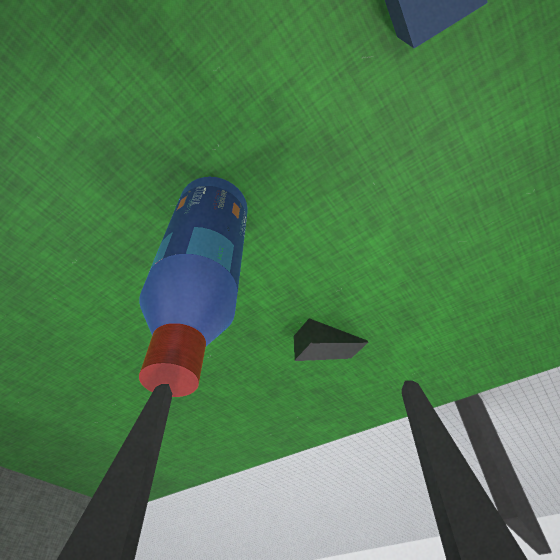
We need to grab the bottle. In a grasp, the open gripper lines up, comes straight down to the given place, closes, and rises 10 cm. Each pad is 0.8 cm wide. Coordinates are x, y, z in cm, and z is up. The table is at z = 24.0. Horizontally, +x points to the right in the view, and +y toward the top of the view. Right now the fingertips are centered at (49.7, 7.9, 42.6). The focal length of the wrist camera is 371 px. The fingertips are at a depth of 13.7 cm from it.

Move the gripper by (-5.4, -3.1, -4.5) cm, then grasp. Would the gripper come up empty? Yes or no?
No

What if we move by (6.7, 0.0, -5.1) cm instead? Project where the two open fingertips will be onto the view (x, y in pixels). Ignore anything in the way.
(335, 293) and (517, 290)

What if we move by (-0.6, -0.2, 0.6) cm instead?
(150, 405) and (388, 402)

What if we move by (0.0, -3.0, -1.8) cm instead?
(191, 390) and (378, 387)

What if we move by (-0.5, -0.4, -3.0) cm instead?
(175, 335) and (371, 332)
